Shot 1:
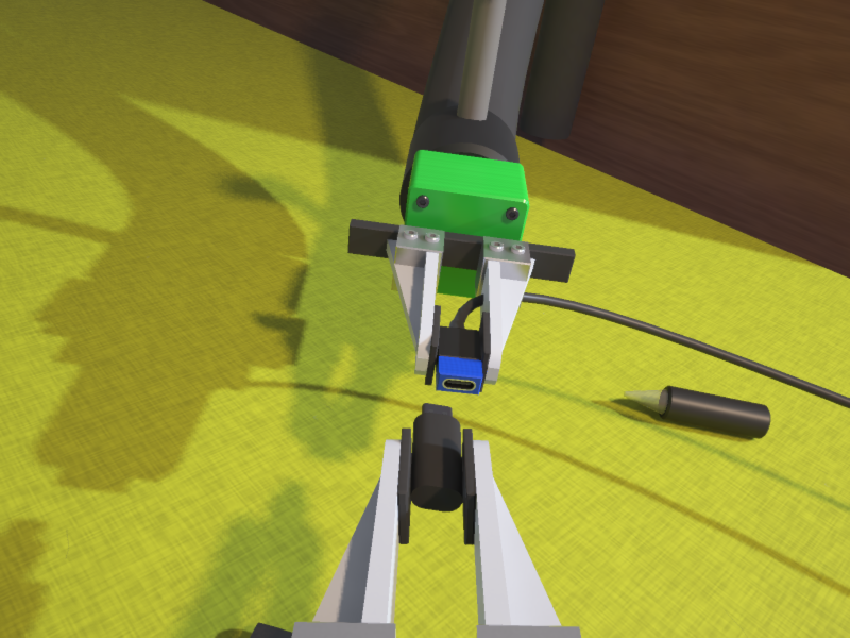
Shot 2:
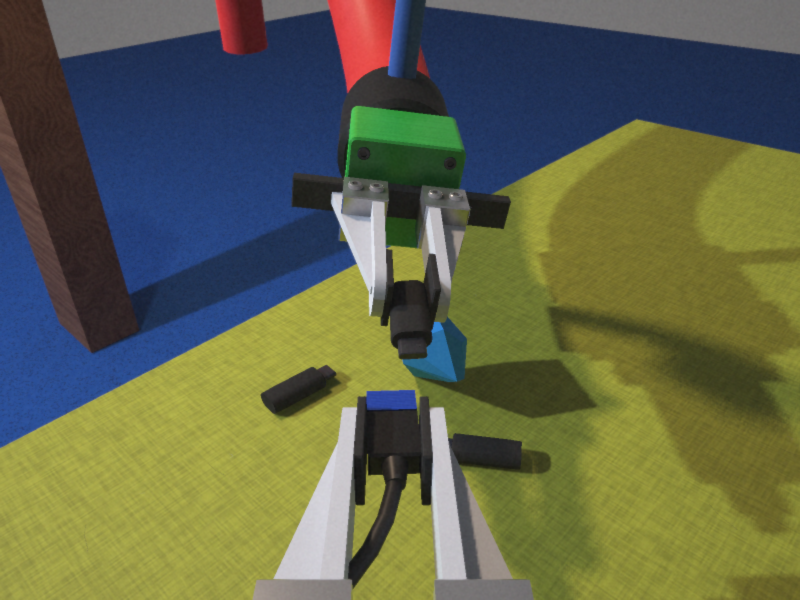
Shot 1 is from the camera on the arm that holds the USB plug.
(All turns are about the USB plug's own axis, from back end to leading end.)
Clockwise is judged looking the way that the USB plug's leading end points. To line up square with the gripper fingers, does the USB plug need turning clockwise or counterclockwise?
Counterclockwise
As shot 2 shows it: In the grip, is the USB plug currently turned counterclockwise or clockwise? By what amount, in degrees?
Counterclockwise, 11°
